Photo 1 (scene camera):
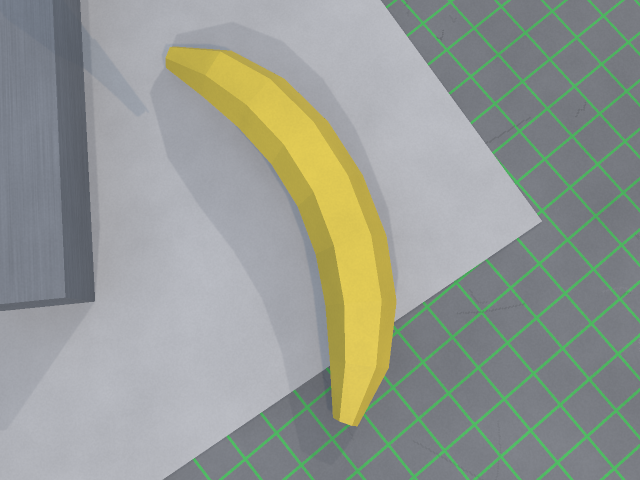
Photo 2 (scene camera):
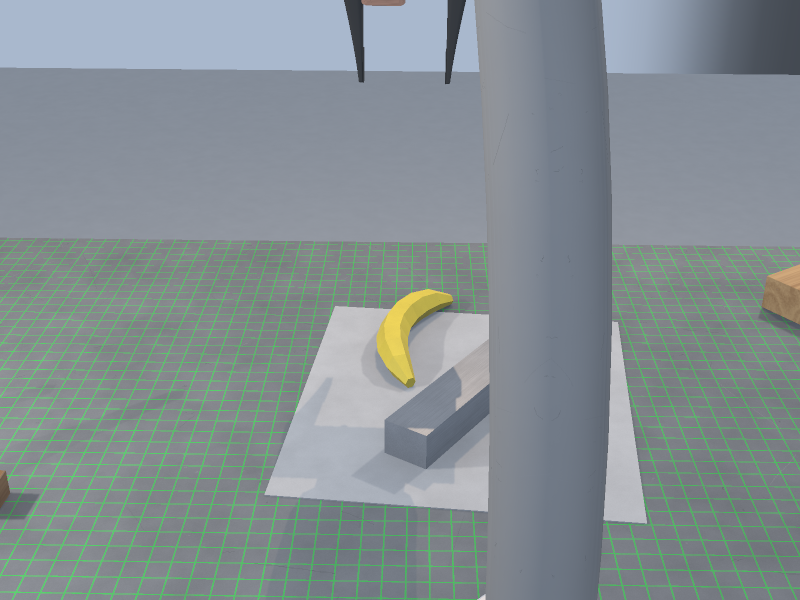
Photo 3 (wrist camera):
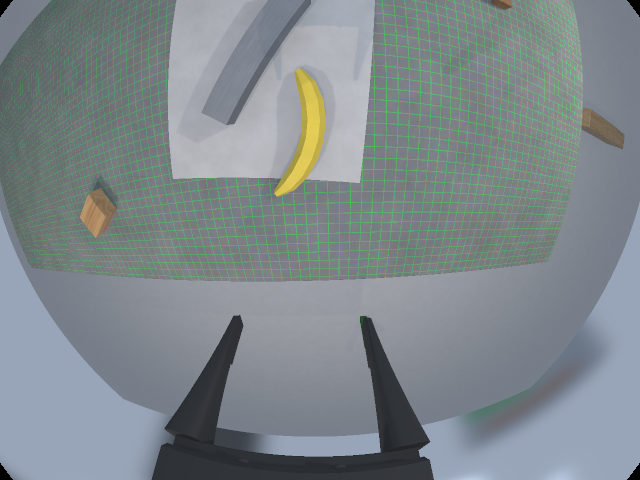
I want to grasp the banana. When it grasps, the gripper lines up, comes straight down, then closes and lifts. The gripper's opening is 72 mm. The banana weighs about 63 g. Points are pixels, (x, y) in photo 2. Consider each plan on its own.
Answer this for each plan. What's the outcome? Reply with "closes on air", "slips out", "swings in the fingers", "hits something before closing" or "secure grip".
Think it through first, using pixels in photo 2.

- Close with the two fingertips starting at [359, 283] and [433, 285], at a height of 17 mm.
Way in: clear.
Between the pads: nothing. They close 5 mm to the side of it.
Answer: closes on air

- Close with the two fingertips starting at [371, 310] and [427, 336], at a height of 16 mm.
Way in: clear.
The fingers overlap it by 9 mm from their tips.
They meet a corner or a slope.
That's too steep for friction to hold.
Answer: slips out

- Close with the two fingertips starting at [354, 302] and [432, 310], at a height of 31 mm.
Way in: clear.
Between the pads: nothing. They close 6 mm short of it.
Answer: closes on air
